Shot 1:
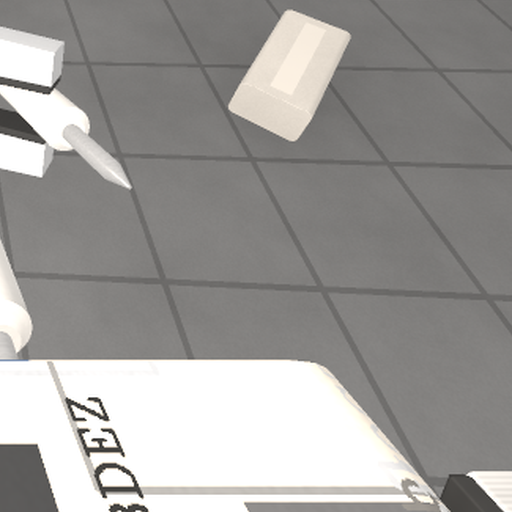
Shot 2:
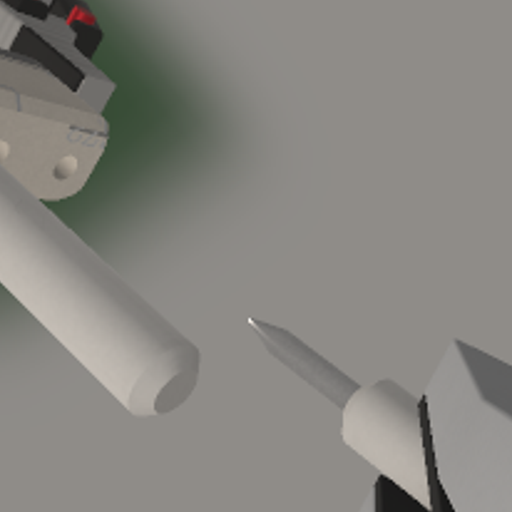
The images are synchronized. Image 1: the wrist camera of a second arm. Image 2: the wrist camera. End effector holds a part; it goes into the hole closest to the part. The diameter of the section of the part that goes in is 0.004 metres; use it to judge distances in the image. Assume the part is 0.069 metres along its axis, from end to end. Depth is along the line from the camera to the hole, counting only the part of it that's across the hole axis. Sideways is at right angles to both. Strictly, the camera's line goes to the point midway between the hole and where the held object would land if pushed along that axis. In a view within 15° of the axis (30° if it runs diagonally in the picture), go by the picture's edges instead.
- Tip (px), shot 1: (129, 187)
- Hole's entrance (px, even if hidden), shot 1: (253, 392)
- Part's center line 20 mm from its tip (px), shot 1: (75, 137)
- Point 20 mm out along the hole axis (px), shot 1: (165, 266)
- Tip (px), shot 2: (250, 319)
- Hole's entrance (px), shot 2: (65, 167)
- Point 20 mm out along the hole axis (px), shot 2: (147, 242)
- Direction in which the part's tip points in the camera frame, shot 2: [-0.71, -0.50, 0.50]
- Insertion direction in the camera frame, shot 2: [-0.70, -0.59, 0.40]
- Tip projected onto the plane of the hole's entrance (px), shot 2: (82, 169)
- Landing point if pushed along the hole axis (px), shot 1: (284, 393)
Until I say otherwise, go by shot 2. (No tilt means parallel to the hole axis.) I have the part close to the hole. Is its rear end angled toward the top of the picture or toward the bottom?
Top
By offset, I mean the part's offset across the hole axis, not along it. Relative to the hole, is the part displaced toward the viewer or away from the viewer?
Away from the viewer
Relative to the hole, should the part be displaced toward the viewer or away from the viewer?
Toward the viewer
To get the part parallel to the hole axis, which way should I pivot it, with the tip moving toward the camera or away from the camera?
Toward
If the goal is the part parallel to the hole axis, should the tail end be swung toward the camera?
No
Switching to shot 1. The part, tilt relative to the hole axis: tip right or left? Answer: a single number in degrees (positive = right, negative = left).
8
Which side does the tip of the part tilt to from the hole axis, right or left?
Right
